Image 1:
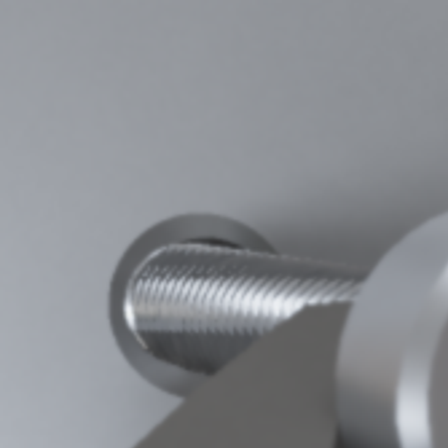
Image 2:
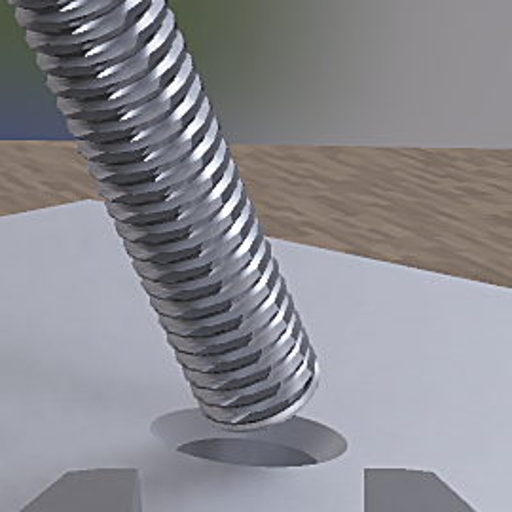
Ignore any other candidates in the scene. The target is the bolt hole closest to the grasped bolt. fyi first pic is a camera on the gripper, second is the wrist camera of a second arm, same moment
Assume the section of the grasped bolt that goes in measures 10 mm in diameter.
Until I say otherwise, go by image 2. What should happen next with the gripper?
Tilt the grasped bolt's rear end 23° to the right and 24° further from the camera, pivoting on its tip. Shift the grasped bolt 1 mm to the left. Then guide it straight in.
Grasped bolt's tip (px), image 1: (183, 303)
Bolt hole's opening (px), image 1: (201, 307)
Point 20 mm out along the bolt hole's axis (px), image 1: (132, 320)
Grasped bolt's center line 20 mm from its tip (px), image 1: (277, 325)
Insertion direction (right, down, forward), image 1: [0.00, -0.10, 0.99]
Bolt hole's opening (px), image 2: (249, 435)
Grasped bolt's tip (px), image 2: (262, 393)
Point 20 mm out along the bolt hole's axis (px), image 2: (272, 178)
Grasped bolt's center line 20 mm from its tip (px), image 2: (169, 183)
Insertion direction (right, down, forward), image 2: [-0.11, 0.93, 0.35]
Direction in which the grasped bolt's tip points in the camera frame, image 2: [0.30, 0.68, 0.67]
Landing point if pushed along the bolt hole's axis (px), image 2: (258, 436)
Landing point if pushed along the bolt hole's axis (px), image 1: (194, 301)
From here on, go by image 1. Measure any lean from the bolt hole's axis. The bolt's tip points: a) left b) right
a
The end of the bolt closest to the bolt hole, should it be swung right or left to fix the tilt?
It should be swung right.
